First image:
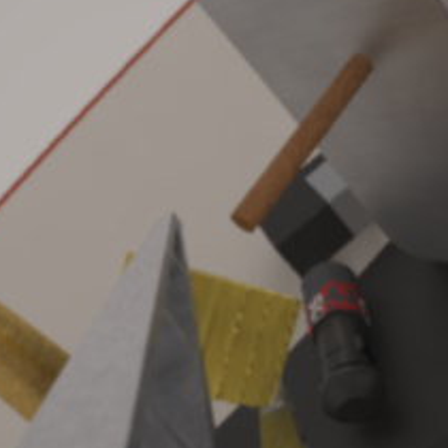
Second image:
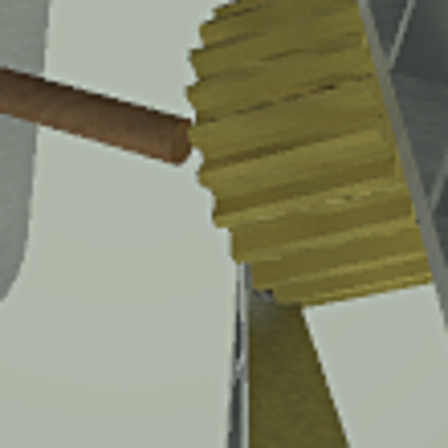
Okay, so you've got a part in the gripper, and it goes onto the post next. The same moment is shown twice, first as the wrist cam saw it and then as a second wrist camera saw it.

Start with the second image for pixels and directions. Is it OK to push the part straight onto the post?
No. Tilt the part's rear end 27° down in the image and 5° farther from the camera, pivoting on its leading end. Move the part 2 mm down in the image and 1 mm farther from the camera. Then slide it straight on.
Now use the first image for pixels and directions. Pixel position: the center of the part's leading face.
(214, 276)
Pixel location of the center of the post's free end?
(241, 223)
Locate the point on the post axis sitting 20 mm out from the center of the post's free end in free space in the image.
(185, 297)
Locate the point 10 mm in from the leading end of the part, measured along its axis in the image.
(201, 323)
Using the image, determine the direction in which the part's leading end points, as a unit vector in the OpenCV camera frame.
[0.27, -0.96, 0.04]
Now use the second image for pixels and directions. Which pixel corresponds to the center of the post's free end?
(183, 142)
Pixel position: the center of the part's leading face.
(271, 153)
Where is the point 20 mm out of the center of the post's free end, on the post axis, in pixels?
(328, 184)
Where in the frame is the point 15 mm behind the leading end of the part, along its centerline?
(385, 123)
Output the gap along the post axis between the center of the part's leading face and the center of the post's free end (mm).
13 mm
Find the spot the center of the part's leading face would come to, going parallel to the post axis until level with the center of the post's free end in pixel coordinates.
(181, 128)
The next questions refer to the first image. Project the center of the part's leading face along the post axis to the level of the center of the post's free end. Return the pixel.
(249, 230)
